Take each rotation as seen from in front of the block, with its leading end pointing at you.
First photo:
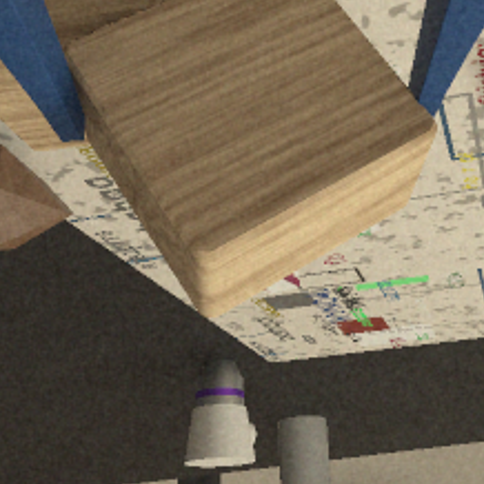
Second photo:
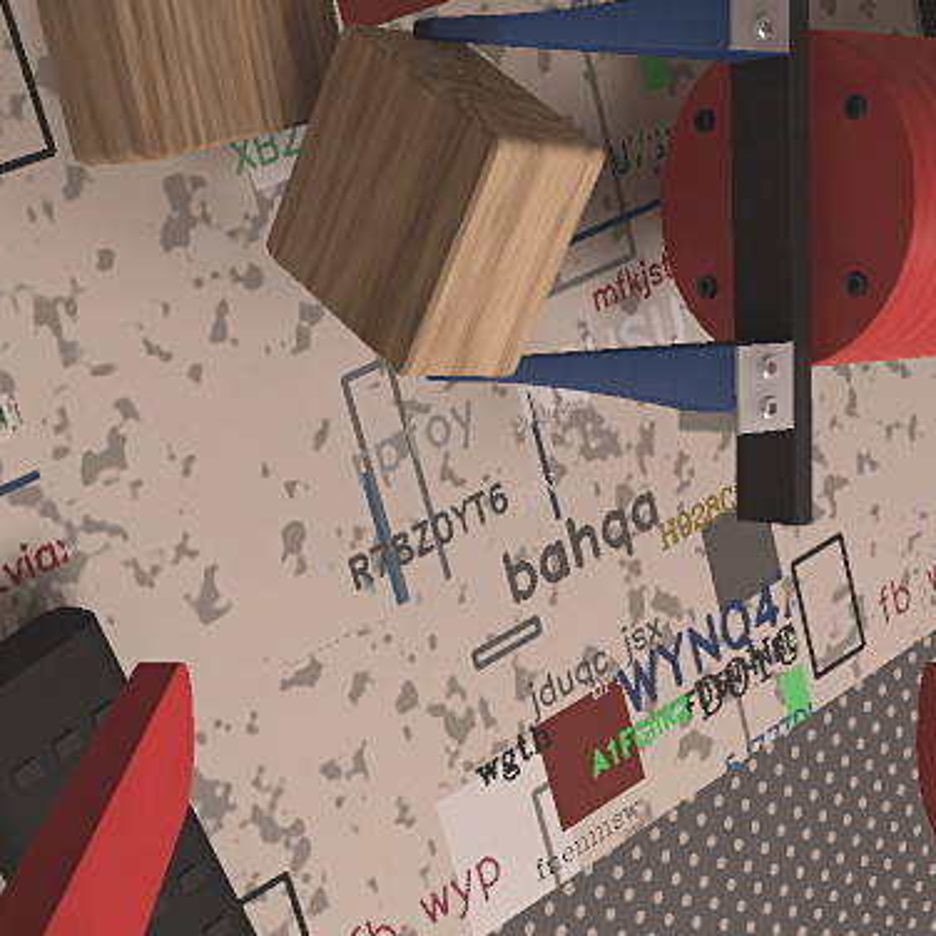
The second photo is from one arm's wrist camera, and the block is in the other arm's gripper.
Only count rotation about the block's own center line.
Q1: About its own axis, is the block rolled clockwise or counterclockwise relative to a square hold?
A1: clockwise
